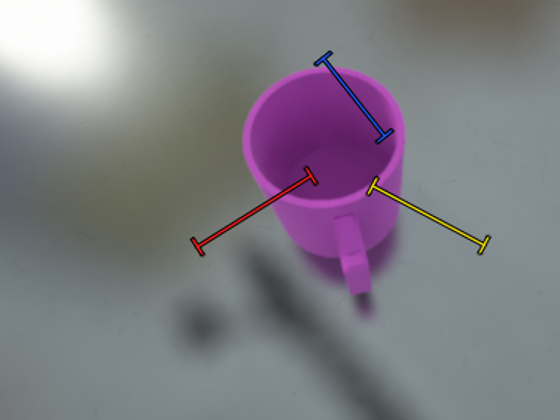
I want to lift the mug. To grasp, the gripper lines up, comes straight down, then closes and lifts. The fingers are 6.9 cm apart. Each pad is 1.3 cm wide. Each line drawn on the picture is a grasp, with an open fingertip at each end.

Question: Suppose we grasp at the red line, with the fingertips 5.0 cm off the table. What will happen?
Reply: It's held firmly, and lifts cleanly.
